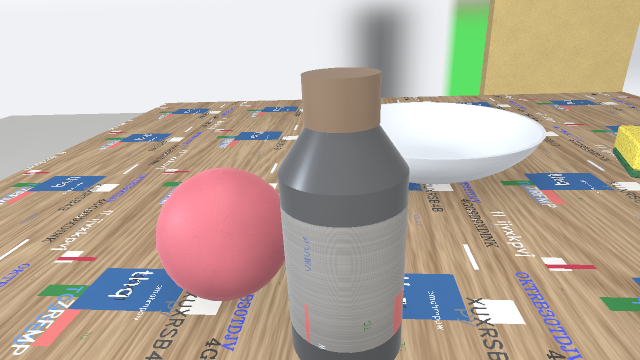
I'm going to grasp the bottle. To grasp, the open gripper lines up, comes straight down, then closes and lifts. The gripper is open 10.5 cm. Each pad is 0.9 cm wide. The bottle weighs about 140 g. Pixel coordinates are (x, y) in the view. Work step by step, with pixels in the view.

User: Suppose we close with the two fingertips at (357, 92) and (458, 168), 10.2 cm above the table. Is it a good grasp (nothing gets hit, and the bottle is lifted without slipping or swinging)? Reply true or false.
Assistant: Way in: clear.
The fingers overlap it by 1.6 cm from their tips.
They meet a corner or a slope.
That's too steep for friction to hold.
Answer: false
